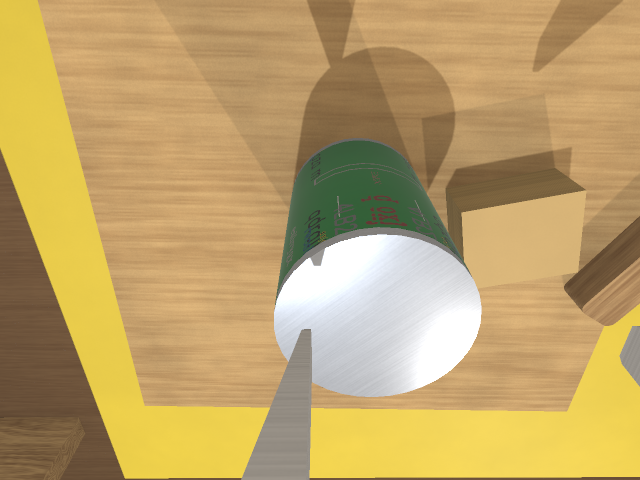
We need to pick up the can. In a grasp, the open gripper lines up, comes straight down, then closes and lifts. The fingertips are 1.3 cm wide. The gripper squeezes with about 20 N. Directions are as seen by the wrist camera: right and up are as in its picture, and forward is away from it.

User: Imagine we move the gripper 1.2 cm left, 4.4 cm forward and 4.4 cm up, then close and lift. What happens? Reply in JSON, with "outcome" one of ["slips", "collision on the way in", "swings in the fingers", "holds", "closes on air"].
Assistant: {"outcome": "slips"}
